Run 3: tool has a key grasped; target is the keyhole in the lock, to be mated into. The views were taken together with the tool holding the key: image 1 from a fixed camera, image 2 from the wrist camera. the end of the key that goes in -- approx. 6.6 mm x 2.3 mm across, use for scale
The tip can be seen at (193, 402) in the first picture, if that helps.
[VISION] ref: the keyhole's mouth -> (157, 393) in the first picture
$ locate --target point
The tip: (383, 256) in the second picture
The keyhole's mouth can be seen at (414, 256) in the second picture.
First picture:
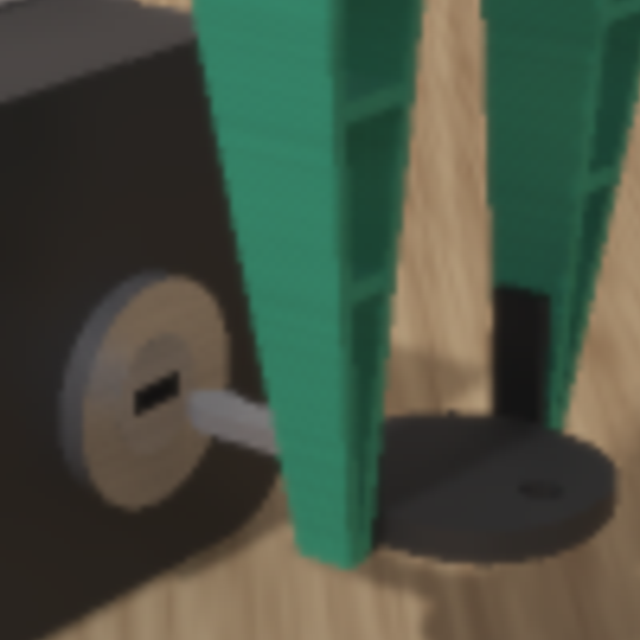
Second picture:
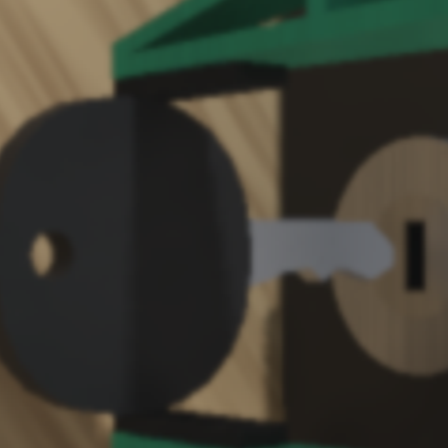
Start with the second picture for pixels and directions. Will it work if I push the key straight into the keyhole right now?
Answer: Yes. It's lined up and straight, so slide it straight in.
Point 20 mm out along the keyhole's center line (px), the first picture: (318, 441)
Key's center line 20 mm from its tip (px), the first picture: (357, 451)
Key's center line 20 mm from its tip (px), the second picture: (230, 255)
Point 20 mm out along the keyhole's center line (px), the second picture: (267, 256)
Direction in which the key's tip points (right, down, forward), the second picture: [0.79, 0.00, 0.61]
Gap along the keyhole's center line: 5 mm
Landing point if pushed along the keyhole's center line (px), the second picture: (415, 256)
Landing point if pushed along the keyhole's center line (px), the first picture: (157, 391)
